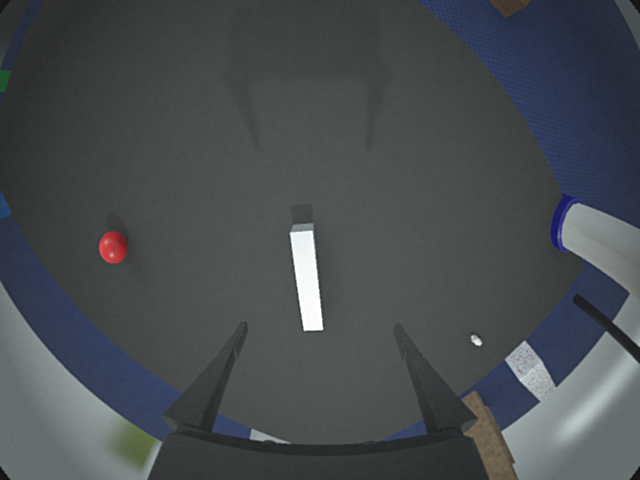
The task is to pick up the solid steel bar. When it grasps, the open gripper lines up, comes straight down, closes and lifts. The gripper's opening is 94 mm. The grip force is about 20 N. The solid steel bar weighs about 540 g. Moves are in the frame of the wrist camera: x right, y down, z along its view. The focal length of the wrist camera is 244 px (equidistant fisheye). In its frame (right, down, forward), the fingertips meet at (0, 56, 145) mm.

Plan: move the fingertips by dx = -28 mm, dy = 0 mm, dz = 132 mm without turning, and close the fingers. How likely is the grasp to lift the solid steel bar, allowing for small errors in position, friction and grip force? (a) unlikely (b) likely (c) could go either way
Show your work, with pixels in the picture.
Open fingertips: (256, 287) and (336, 288)
Their height above the table: 8 mm
Way in: clear.
The fingers overlap it by 19 mm from their tips.
Width at the pads: 21 mm
Once gripped, the pads press on it about 5° from head-on.
Weight: about 540 g
Center of mass: (308, 280), 14 mm horizontally from the middle of where it's gripped
The pads can hold that.
Answer: b

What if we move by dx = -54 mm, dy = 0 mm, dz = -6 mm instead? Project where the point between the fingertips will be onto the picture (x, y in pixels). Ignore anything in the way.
(234, 329)

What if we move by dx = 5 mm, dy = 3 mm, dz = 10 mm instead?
(327, 327)
